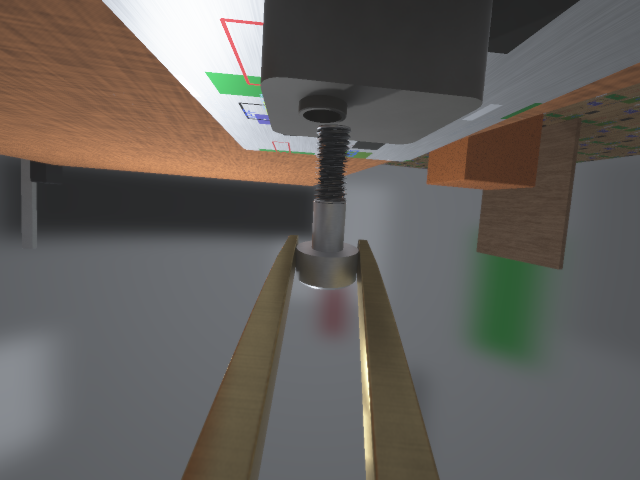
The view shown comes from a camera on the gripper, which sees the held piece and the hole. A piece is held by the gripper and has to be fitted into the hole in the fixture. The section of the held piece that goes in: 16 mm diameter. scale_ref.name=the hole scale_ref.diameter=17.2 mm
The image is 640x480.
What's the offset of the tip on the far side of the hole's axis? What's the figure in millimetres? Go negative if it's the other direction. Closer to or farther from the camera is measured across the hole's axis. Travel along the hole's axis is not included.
+2
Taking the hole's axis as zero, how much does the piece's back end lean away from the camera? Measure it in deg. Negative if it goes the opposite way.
+7
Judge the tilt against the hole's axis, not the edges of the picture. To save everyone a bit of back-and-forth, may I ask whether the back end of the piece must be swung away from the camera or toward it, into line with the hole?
Toward
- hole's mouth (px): (322,116)
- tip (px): (334,127)
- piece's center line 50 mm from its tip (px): (328,235)
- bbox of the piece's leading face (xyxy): [318, 124, 350, 130]
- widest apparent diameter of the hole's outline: 39 px
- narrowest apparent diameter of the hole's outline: 13 px
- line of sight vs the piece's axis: 81°
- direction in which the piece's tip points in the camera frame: [0.05, -0.98, -0.20]
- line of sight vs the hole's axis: 71°
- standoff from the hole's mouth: 4 mm
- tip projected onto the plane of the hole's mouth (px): (334,118)
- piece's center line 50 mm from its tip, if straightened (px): (326,237)
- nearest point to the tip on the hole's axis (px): (321,125)
